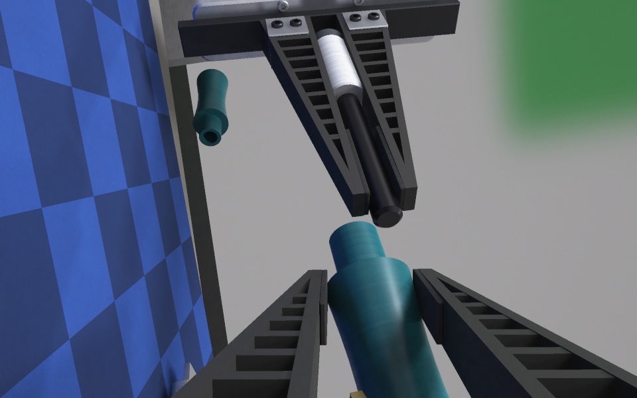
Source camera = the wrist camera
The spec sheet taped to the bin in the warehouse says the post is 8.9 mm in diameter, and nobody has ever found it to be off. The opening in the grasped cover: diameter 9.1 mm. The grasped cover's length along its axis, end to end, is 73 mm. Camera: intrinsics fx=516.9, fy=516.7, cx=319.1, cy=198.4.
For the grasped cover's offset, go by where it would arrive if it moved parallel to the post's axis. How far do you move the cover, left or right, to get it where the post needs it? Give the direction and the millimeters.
11.1 mm right
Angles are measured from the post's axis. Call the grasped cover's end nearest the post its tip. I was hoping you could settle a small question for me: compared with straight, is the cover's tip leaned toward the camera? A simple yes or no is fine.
Yes
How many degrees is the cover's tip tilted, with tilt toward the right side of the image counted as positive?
-2°
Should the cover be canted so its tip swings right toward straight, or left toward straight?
Right
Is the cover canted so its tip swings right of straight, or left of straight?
Left
